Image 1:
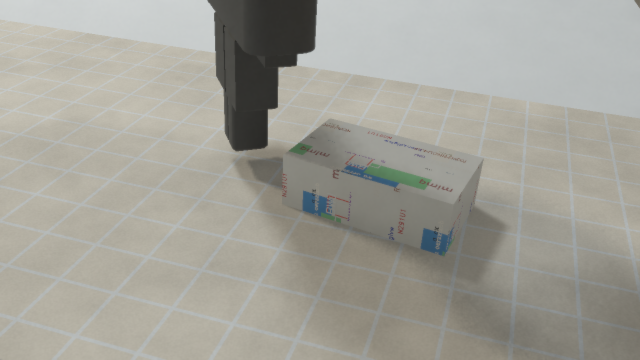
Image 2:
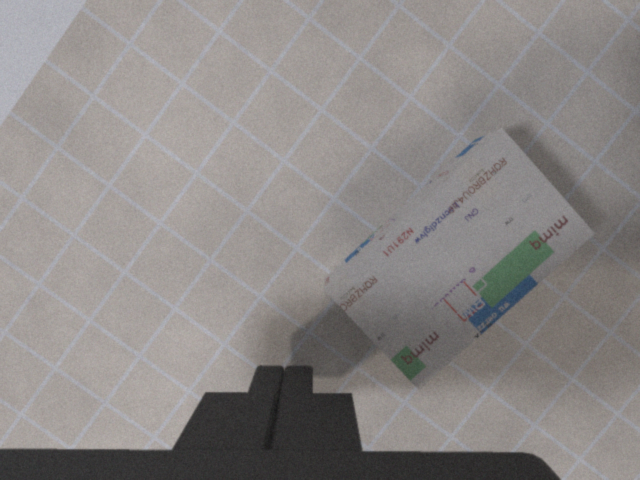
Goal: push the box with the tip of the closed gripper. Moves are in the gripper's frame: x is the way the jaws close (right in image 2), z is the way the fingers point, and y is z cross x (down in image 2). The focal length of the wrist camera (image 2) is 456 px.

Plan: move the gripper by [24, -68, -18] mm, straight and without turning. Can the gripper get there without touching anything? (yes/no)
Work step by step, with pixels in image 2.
Path of the gripper's tip: [284, 386] to [365, 180]
Height above the table: 9 mm to 26 mm
After 27 mm, a finger hits the box at [340, 303].
Answer: no
